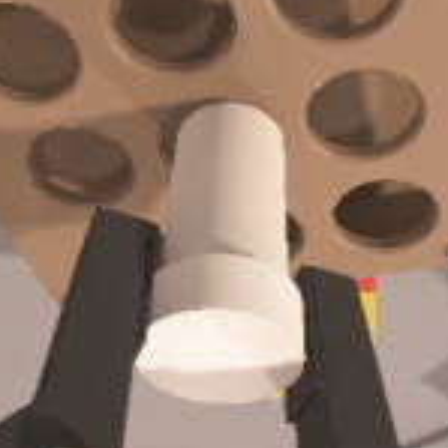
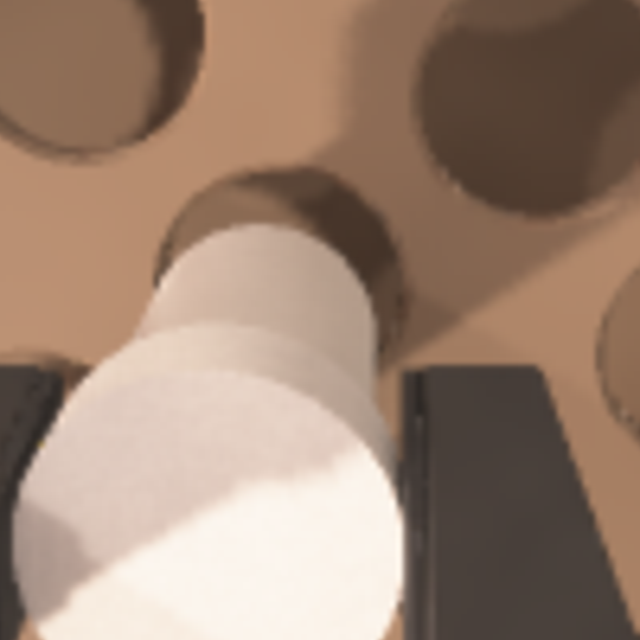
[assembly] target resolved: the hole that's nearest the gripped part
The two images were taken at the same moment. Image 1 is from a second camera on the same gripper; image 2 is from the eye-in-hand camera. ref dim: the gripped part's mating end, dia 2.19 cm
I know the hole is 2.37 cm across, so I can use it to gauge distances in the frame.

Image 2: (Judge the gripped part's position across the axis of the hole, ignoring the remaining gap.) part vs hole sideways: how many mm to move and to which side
1.0 mm, right
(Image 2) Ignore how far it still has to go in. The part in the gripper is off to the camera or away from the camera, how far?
Away from the camera, 4.0 mm.
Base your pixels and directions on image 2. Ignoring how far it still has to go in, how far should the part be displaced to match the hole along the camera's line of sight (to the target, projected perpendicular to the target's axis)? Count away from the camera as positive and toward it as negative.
-4.0 mm
